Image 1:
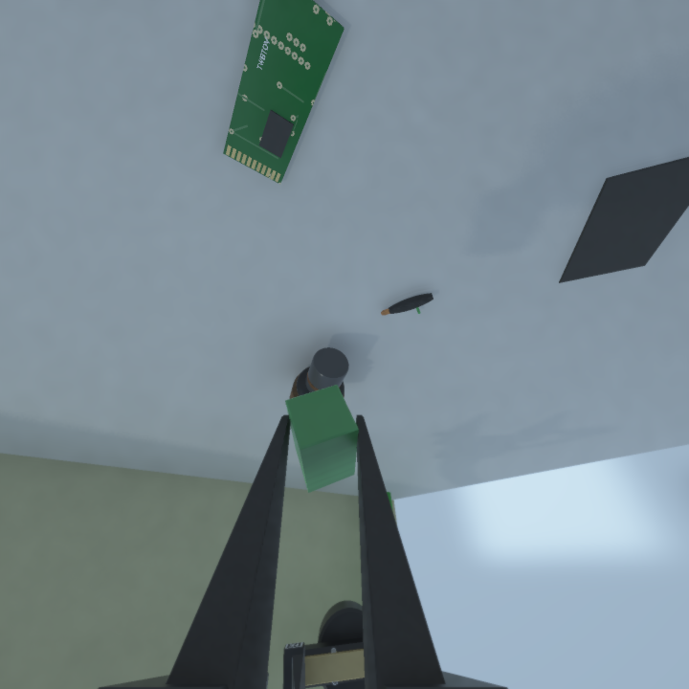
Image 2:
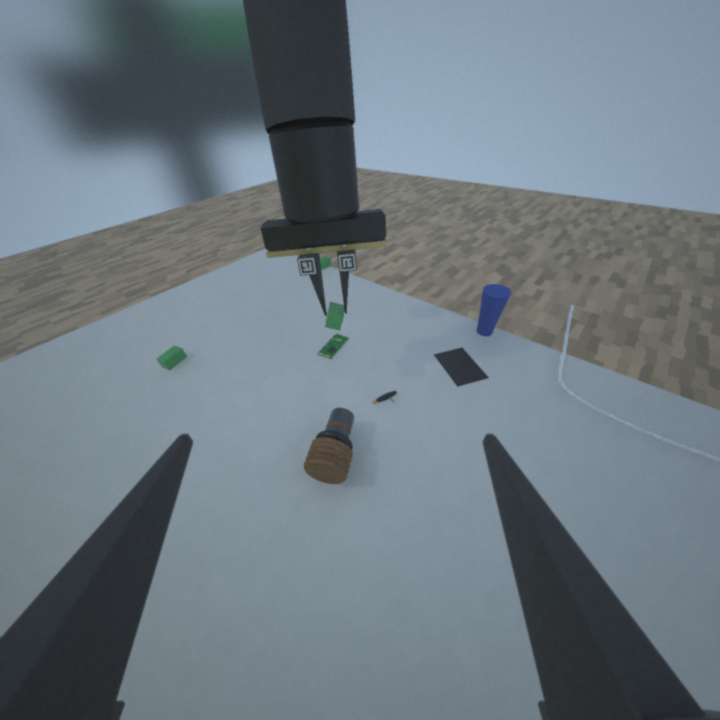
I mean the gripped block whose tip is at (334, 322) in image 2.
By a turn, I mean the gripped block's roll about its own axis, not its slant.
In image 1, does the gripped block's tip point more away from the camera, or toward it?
away

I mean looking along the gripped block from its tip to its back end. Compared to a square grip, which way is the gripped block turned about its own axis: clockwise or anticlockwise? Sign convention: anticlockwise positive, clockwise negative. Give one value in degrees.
-21

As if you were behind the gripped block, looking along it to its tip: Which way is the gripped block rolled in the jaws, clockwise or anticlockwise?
anticlockwise
